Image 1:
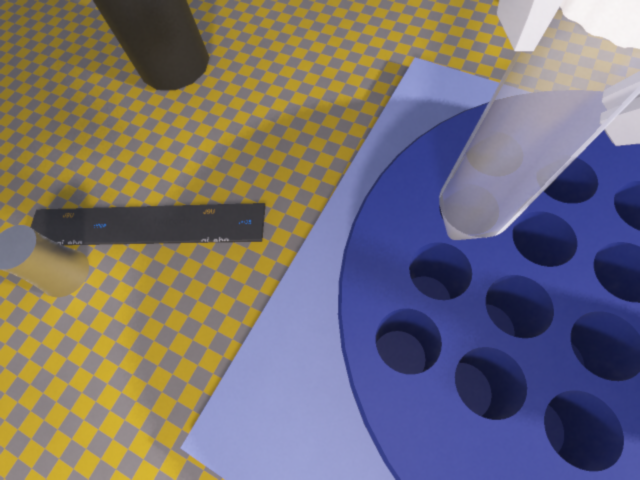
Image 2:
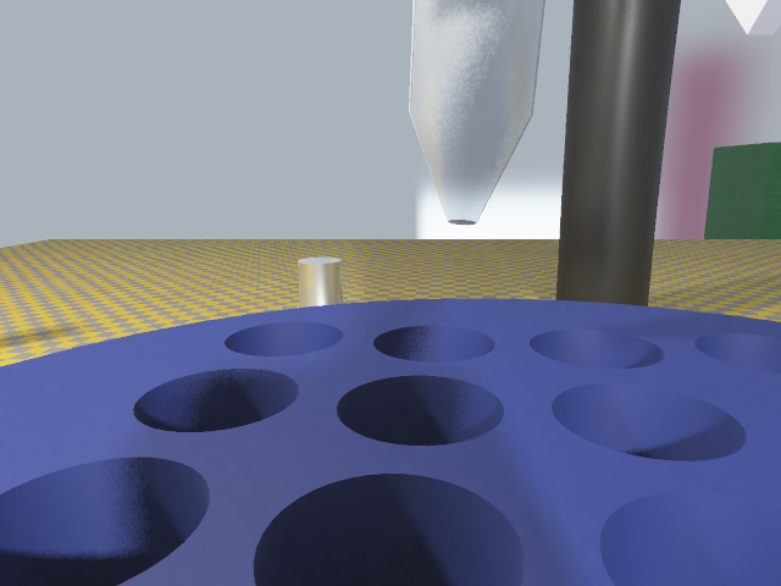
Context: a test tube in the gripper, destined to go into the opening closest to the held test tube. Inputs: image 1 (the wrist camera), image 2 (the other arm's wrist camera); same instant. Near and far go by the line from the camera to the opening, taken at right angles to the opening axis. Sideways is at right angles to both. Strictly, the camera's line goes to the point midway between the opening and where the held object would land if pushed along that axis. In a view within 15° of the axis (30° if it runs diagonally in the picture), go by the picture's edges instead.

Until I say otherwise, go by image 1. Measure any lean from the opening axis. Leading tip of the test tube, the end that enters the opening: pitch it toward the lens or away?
Away
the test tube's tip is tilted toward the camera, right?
yes
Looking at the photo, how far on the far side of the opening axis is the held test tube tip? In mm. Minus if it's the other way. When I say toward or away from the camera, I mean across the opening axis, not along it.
6.5
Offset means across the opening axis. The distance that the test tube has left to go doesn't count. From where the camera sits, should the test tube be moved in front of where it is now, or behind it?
in front
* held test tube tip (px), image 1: (454, 232)
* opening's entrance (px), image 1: (440, 270)
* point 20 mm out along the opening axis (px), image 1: (448, 255)
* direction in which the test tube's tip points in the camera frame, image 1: [-0.01, 0.41, 0.91]
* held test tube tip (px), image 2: (462, 222)
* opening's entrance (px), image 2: (433, 341)
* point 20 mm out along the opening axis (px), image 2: (434, 263)
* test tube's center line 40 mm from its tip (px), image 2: (475, 40)
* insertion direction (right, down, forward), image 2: [0.01, 0.98, 0.21]
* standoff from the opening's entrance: 29.8 mm
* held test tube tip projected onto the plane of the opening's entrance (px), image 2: (460, 340)
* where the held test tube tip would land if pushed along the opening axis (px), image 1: (442, 258)
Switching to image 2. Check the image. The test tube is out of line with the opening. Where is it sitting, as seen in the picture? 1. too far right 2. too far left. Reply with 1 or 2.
1
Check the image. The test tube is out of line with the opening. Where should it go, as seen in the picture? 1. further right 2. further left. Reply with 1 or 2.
2
